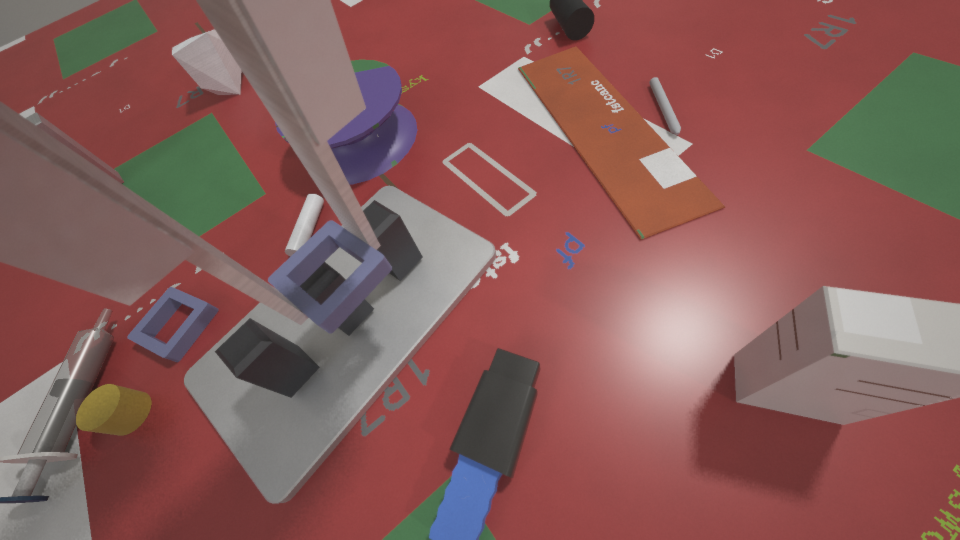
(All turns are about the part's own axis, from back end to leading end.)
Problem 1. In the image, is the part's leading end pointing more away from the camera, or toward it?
away
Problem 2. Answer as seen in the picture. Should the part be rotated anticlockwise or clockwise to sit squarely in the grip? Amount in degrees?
clockwise, 1 degree
